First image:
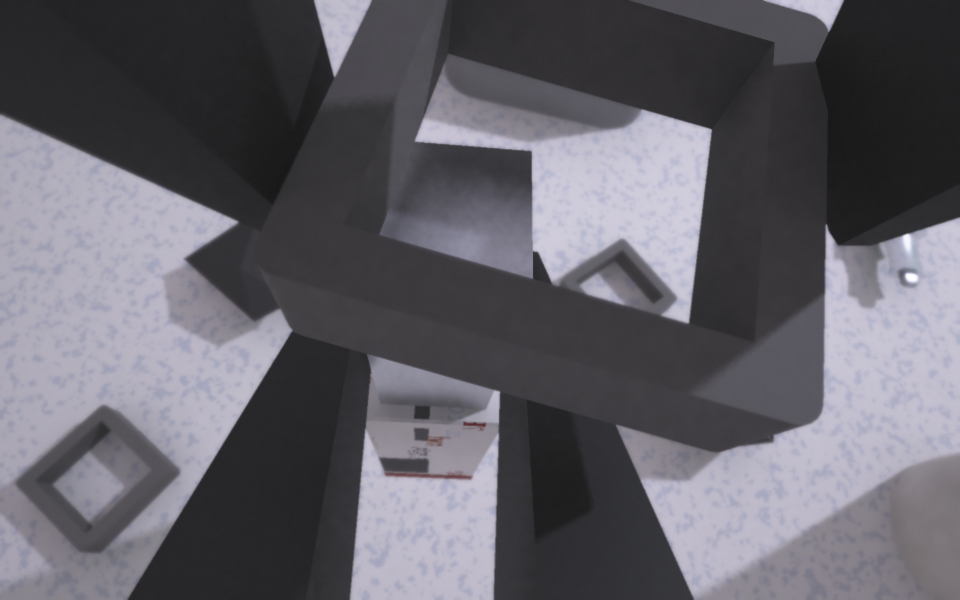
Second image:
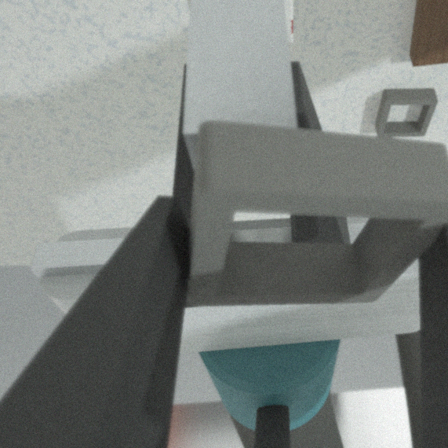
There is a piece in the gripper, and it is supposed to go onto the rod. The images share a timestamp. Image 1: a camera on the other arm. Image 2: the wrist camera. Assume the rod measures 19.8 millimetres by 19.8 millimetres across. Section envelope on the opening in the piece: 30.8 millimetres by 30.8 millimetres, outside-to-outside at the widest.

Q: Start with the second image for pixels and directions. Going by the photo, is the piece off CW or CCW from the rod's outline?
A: It's off 13° CW.
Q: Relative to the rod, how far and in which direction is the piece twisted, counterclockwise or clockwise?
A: It's twisted 13° clockwise.
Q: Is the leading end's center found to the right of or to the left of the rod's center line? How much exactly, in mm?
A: Right, 11 mm
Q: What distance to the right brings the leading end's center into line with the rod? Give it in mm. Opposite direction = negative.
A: -11
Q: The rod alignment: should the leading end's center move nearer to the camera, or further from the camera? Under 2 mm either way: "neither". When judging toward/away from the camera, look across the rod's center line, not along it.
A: Nearer
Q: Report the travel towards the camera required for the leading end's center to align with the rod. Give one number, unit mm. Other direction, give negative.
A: +3
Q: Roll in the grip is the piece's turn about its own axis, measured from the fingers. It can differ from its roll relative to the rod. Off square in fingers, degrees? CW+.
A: +13°
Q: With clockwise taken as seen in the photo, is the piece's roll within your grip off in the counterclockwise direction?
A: No
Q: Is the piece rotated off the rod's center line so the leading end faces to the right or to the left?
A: Left
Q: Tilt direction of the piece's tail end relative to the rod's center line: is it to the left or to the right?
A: Right
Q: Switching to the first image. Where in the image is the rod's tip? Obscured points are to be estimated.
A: [446, 214]
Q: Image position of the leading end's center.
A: [552, 203]
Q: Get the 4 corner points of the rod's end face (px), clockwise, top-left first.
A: [368, 137], [531, 150], [533, 299], [348, 287]
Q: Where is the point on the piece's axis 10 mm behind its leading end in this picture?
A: [579, 140]
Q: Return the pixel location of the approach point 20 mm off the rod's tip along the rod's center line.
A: [455, 87]
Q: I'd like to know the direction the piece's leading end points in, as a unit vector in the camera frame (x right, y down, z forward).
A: [-0.12, 0.39, 0.91]
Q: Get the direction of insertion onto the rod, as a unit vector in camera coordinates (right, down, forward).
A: [-0.09, 0.40, 0.91]
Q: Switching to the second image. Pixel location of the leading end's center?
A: [303, 203]
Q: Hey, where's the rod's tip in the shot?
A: [245, 166]
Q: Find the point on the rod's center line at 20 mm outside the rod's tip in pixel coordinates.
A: [248, 258]
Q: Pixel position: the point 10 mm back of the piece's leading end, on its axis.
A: [309, 249]
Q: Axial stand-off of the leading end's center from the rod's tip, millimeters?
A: 8 mm
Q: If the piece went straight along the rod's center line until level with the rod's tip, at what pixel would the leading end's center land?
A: [300, 171]
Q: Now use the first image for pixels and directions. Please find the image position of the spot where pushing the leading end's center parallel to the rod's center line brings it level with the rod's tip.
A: [539, 240]
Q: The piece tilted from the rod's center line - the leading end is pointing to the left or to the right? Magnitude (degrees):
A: Left, 2°
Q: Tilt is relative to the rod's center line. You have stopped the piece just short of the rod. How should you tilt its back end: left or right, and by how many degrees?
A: Left, 2°
